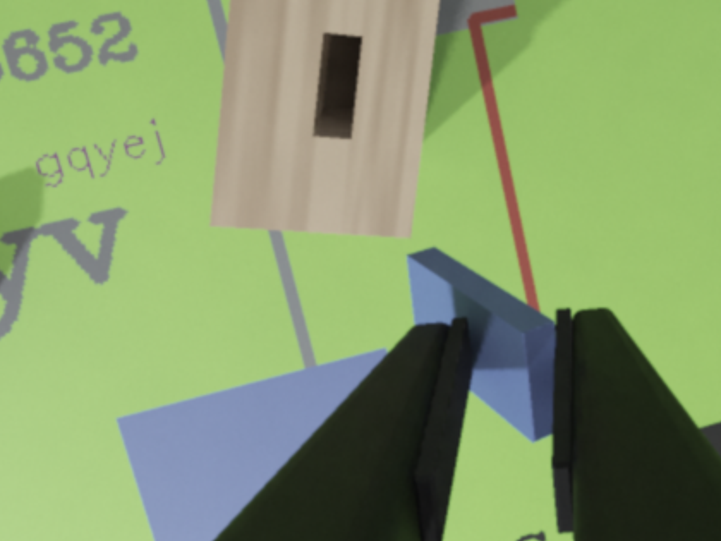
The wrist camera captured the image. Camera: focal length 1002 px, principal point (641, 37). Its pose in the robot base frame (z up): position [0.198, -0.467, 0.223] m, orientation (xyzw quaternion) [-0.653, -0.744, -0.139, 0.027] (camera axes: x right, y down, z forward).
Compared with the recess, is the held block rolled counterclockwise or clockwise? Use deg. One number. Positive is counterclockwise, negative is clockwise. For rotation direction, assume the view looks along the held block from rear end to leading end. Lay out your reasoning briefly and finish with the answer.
Across its leading end, its midline runs from (411, 300) to (438, 291)
Matched to the recess, that would run from (411, 297) to (438, 294)
So it's rolled about 12° counterclockwise
So: 12
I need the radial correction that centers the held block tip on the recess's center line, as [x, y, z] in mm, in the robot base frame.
[-33.1, -17.5, 0.0]
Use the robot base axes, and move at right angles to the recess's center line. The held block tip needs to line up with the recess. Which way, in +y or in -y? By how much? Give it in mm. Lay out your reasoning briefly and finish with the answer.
Move right ≈ -16.6 mm, along [-0.03, 1.00, 0.00]
Move away from the camera ≈ -33.5 mm, along [1.00, 0.03, 0.00]
y: -16.6 × 1.0 + -33.5 × 0.03 = -17.6 mm
So: -y, 17.6 mm
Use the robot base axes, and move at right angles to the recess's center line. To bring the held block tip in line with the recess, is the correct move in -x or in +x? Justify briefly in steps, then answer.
Move right ≈ -16.6 mm, along [-0.03, 1.00, 0.00]
Move away from the camera ≈ -33.5 mm, along [1.00, 0.03, 0.00]
x: -16.6 × -0.03 + -33.5 × 1.0 = -33.0 mm
So: -x
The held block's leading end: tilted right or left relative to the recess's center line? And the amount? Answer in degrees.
Left, 23°
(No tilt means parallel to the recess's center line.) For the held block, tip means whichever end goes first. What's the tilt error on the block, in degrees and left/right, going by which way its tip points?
23° left
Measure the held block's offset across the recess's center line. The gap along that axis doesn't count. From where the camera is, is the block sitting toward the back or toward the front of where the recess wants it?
back
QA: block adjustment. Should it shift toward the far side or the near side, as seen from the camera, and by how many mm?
Near side, 33.5 mm
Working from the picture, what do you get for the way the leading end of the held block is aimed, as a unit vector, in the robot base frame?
[0.11, -0.39, -0.92]
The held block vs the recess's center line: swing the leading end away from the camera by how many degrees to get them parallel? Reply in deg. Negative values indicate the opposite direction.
-6
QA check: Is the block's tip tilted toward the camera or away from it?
The tip is tilted 6° away from the camera.
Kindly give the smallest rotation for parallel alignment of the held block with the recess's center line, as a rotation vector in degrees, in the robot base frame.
[23, 6, 0]
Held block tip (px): (425, 295)
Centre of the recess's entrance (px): (337, 86)
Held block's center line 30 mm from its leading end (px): (513, 360)
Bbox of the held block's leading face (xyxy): [405, 245, 443, 345]
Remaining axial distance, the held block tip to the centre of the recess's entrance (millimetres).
Unclear from nearly end-on: probably 0 to 13 mm. A look from the side would help.
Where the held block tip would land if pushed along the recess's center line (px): (424, 287)
